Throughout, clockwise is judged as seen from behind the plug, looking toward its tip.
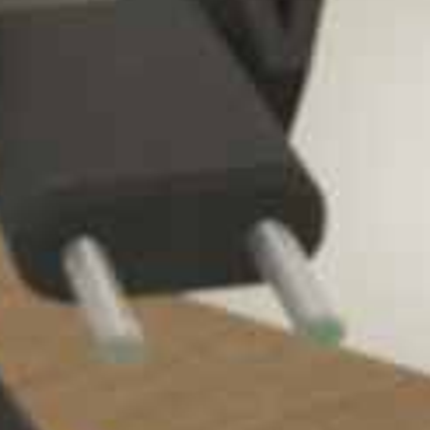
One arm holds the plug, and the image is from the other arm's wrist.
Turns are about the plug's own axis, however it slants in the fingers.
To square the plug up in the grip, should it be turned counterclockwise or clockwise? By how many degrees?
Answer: counterclockwise, 12°
